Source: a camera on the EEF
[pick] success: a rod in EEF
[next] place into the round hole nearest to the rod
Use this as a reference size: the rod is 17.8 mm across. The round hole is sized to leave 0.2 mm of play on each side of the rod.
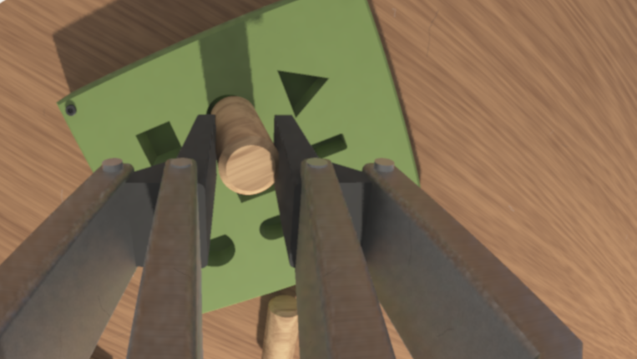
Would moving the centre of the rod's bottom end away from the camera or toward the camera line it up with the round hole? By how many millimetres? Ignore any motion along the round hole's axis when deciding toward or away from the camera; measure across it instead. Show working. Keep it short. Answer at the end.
Tip at [233, 117], round hole at [229, 117]
Gap along the axis ≈ 1.2 mm
Pushed straight in, it lands at [233, 116]
Its miss has a component of 0.8 px toward the camera
Scale that way ≈ 2.47 px/mm
Offset = 0.8 / 2.47 = 0.3 mm
=> Away, 0.3 mm
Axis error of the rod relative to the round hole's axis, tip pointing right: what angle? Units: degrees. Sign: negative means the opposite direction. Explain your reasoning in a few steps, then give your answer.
Tip at [233, 117]
50 mm back along its center line: [250, 167]
If it were straight, that would be at [231, 167]
The difference has a component of 18.4 px right
At about 3.6 px/mm, that's 18.4 / 3.6 = 5.1 mm
Its tail end leans asin(5.1 / 50) = 6° that way, so its tip points left
=> -6
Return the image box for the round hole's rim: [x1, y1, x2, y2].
[205, 94, 252, 139]
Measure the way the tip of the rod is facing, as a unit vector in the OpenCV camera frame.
[-0.10, -0.36, 0.93]
